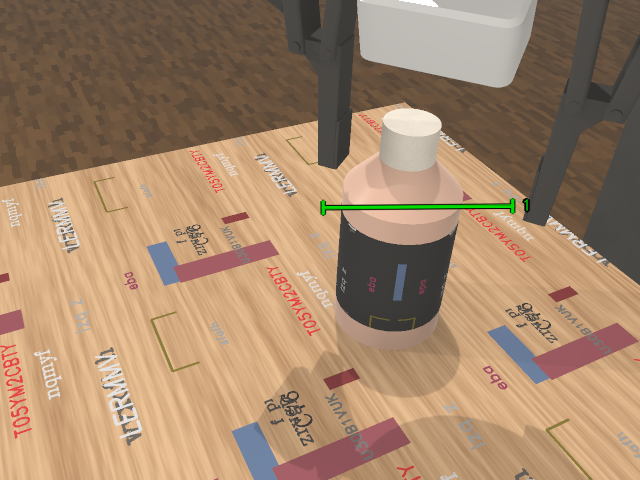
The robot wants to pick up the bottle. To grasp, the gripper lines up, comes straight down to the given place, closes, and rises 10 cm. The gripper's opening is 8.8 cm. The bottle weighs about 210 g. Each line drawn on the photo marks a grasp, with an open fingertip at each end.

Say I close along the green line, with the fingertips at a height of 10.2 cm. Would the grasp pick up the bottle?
No.
